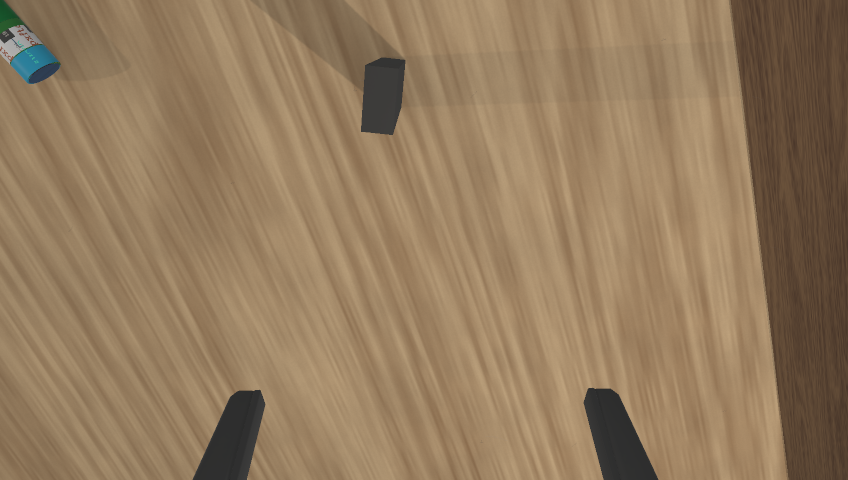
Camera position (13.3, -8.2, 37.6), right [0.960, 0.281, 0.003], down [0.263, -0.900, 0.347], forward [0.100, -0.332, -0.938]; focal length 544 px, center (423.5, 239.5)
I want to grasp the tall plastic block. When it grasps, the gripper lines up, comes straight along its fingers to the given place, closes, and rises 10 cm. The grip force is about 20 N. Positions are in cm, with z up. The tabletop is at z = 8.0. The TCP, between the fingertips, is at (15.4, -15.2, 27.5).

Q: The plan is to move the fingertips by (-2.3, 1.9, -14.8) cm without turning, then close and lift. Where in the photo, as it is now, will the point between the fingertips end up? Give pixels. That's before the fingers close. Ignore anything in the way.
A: (386, 152)

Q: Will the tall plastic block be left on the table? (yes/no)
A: yes
